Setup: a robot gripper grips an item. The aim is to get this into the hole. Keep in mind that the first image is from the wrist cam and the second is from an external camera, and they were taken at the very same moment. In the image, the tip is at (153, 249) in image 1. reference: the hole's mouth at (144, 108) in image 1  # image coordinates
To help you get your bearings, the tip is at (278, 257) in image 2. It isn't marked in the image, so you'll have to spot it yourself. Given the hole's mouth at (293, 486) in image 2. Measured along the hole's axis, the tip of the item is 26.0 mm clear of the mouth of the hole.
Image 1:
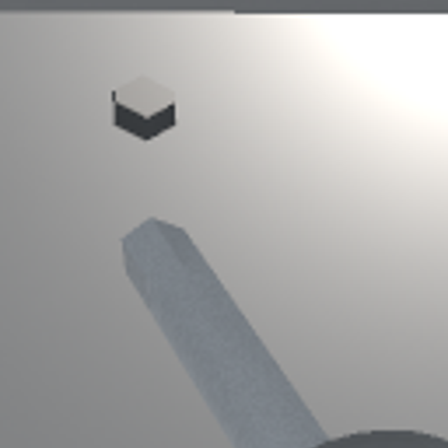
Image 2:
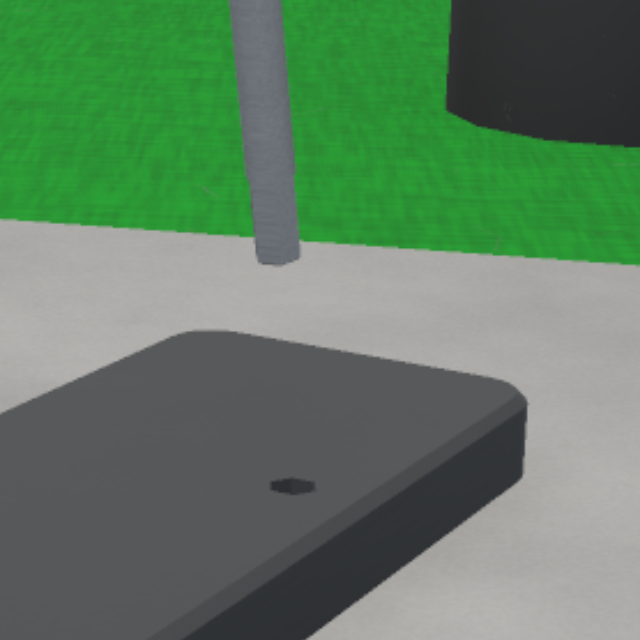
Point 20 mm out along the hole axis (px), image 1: (140, 188)
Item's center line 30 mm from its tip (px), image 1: (261, 413)
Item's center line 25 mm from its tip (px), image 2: (259, 42)
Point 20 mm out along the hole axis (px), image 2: (301, 312)
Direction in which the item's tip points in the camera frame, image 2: [0.04, 0.92, 0.39]
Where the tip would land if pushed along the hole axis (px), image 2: (268, 484)
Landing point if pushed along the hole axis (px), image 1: (156, 139)
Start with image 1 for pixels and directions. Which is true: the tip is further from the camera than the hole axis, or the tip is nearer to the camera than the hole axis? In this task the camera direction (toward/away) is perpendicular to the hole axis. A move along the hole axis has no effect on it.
Further
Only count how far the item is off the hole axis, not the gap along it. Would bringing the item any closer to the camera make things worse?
No
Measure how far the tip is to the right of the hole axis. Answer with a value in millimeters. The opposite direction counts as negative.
1.1
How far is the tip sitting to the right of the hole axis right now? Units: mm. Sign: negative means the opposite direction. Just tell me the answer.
1.1
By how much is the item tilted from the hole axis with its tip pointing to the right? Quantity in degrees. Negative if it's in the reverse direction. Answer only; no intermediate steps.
-14
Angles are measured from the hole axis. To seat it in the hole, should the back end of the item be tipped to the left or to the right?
left
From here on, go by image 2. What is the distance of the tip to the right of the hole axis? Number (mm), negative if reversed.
-2.8
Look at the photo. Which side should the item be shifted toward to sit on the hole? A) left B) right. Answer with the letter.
B
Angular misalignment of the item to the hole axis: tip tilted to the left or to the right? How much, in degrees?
Right, 7°
